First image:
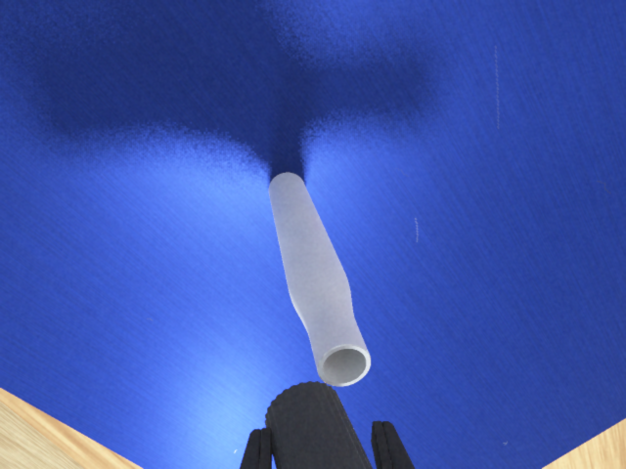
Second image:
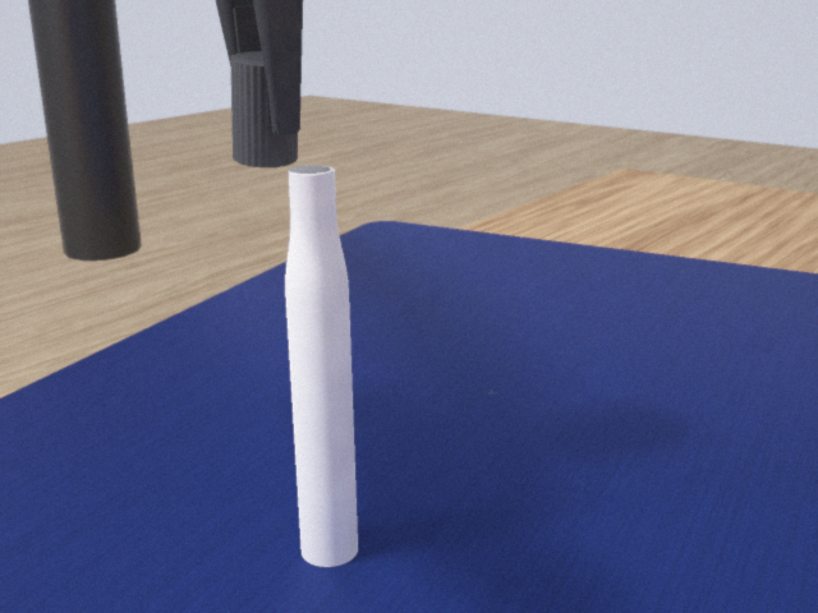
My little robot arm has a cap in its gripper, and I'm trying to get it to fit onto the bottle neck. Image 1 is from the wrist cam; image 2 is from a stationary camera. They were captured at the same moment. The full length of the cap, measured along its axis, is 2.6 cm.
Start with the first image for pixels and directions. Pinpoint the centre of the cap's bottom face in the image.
(302, 411)

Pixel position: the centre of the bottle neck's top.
(344, 366)

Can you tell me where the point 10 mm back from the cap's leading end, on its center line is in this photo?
(316, 449)

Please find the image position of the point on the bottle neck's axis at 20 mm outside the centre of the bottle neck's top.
(370, 446)

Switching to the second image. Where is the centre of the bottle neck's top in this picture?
(311, 169)

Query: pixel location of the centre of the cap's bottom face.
(265, 157)

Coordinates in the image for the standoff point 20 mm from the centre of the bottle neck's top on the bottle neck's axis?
(307, 91)

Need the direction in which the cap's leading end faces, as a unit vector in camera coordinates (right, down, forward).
[-0.06, 0.89, 0.45]

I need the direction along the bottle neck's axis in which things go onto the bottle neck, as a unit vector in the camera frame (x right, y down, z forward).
[0.01, 0.94, 0.35]

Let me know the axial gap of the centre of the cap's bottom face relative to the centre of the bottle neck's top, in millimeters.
2.4

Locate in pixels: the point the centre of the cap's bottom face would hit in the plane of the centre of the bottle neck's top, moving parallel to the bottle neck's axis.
(265, 166)

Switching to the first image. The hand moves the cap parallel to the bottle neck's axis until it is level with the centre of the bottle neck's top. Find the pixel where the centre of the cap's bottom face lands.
(301, 403)

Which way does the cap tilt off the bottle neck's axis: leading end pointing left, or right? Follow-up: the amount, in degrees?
7.7 deg left

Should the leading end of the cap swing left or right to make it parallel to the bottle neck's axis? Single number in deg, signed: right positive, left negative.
+7.7

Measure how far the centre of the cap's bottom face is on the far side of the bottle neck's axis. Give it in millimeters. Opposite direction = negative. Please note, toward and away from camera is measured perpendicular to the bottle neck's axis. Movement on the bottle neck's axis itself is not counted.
+7.3
